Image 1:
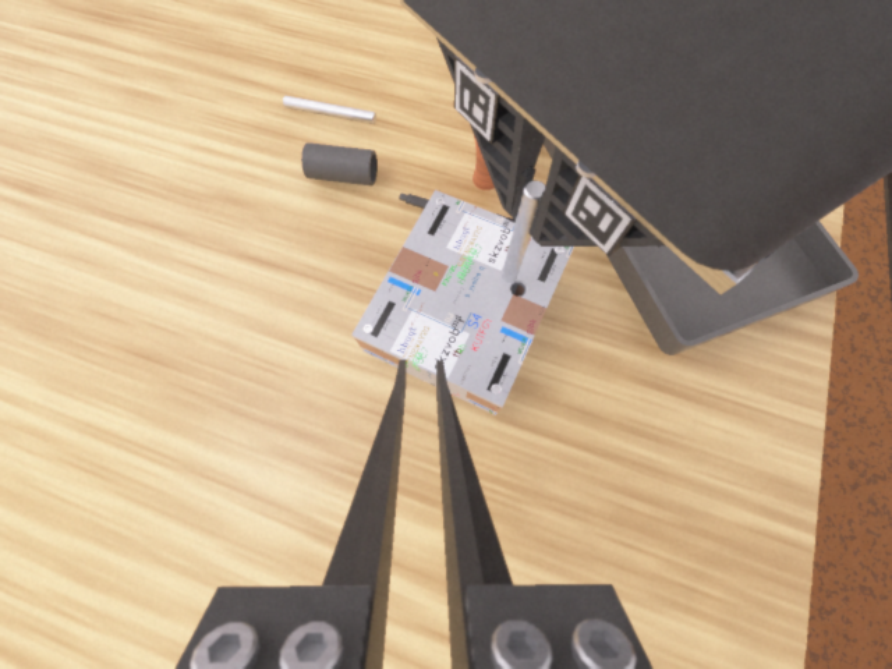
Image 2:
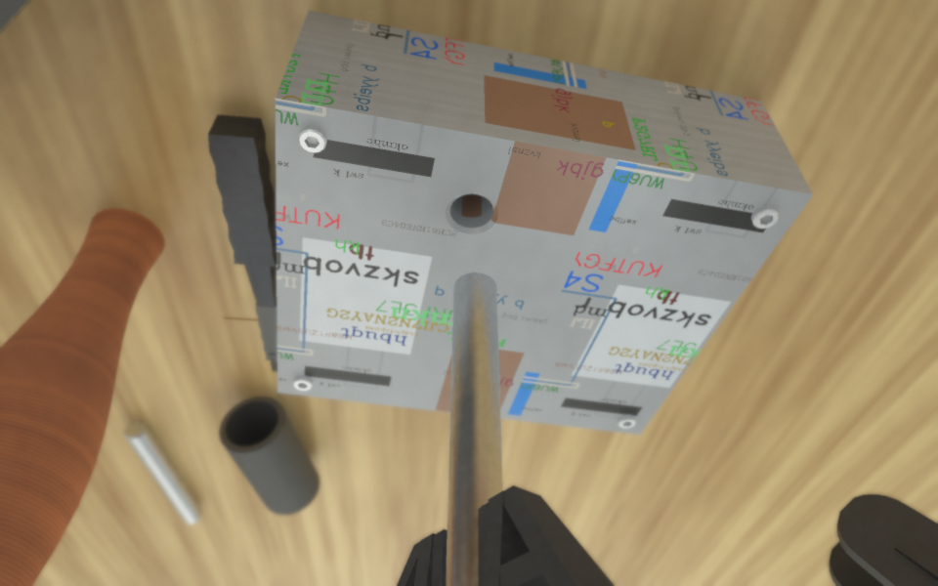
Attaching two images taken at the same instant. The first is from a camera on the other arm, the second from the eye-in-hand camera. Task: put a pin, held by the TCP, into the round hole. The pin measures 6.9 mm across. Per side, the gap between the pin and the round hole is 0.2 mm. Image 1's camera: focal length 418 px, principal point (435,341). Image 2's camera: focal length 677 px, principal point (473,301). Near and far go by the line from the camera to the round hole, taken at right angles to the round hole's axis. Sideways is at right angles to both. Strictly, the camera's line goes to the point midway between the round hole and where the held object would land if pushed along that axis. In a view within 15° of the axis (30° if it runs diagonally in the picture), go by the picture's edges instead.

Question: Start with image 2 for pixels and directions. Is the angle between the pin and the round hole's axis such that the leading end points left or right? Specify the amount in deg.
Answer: 0°
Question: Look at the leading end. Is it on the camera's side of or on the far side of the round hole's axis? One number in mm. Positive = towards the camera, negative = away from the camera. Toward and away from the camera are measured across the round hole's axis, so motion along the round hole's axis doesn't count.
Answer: -6
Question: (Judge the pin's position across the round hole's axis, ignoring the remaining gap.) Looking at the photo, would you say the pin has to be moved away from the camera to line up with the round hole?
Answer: No
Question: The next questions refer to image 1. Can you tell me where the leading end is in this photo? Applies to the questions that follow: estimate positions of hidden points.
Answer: (509,276)
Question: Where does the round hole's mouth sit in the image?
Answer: (518,288)
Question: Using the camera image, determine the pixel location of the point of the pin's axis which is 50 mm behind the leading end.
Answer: (530,206)
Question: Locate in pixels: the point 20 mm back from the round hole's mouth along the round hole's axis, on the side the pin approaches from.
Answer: (526,268)
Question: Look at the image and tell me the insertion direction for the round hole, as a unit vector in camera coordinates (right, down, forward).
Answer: [0.03, 0.30, 0.95]
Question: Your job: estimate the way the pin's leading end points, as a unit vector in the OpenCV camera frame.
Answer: [0.03, 0.30, 0.95]
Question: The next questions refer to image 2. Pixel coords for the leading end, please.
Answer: (475,285)
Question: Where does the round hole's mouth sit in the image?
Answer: (471,214)
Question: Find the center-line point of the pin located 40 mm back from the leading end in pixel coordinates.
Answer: (475,524)
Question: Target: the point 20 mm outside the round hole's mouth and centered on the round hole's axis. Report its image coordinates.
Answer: (471,303)
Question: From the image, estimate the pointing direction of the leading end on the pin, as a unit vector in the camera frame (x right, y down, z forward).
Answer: [0.00, -0.73, 0.68]
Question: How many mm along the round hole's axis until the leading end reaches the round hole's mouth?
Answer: 11 mm
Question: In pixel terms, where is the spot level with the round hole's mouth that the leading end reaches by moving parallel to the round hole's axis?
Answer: (475,240)
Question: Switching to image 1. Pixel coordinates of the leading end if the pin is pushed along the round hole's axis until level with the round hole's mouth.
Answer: (505,286)
